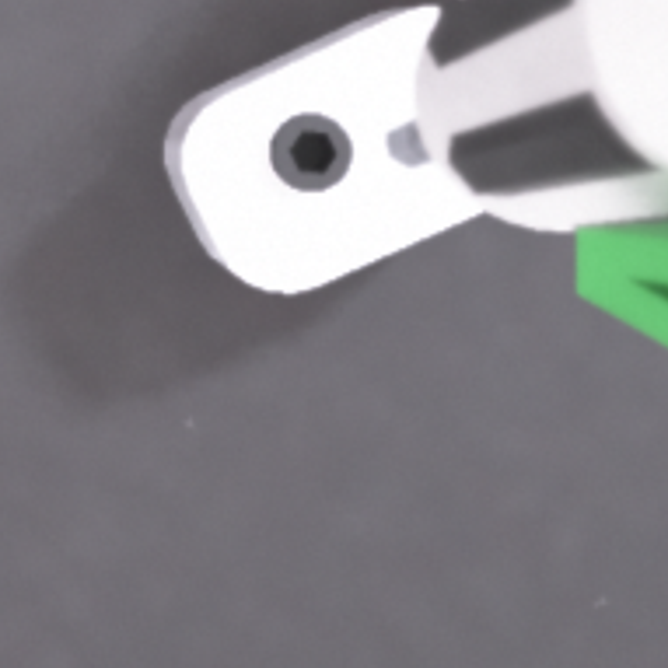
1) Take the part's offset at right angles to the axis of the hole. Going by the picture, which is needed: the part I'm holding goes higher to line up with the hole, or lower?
lower

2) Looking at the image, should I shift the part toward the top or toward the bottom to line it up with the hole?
Shift it toward the bottom of the image.

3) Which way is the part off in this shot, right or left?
It's off to the left.

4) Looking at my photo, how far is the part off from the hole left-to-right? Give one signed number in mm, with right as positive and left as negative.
-1.5 mm

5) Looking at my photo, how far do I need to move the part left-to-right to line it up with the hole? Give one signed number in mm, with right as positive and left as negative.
+1.5 mm

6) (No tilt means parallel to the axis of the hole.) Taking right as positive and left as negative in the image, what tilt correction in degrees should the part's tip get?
-3°

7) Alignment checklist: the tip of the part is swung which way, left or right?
right

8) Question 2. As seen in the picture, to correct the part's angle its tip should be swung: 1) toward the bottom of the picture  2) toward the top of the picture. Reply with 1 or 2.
2

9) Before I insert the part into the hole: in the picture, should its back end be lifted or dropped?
Dropped
